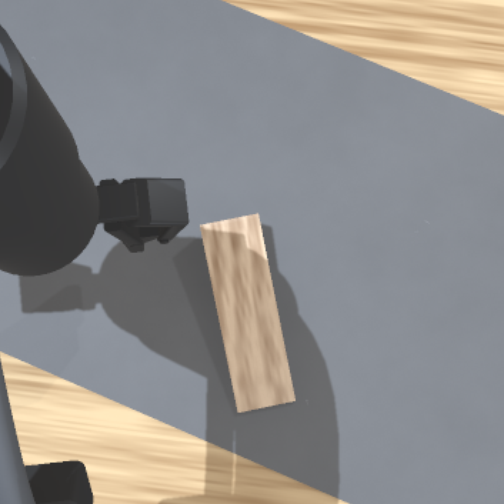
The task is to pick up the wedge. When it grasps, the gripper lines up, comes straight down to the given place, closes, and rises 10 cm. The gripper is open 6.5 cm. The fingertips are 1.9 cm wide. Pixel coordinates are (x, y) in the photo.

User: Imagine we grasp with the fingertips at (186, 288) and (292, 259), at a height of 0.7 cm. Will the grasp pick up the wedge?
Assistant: Yes
